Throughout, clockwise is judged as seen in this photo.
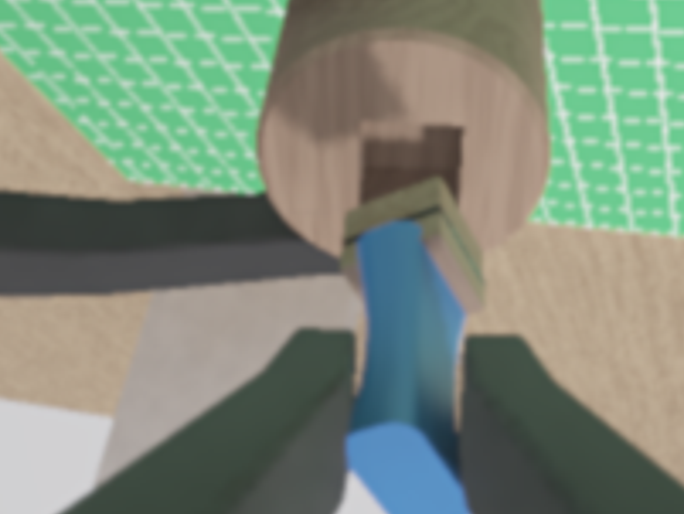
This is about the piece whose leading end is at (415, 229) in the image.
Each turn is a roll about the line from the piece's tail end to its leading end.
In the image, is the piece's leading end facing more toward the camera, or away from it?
Away

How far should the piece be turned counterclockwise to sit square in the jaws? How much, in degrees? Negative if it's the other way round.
-27
